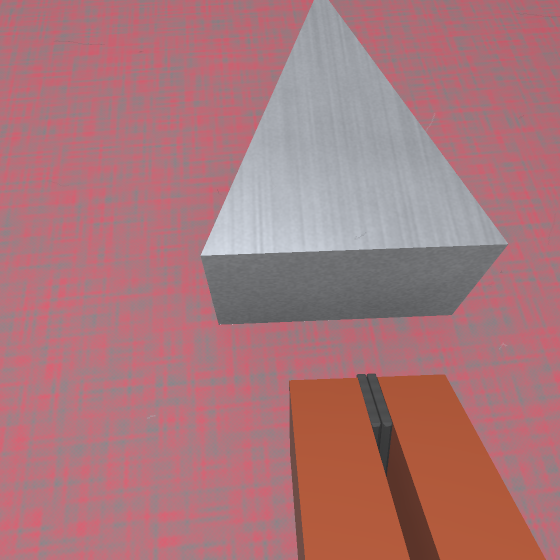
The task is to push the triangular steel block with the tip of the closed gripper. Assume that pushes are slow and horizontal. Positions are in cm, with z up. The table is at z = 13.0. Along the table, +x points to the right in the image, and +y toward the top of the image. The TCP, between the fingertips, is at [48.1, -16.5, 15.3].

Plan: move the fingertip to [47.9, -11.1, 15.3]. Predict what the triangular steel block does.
It slides along with almost no turn.

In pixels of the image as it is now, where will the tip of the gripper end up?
[340, 194]

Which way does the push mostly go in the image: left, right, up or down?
up

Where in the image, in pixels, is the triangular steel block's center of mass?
[332, 191]

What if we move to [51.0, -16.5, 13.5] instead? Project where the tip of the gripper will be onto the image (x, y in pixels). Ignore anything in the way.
[473, 427]

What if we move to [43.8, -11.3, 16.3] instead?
[169, 172]
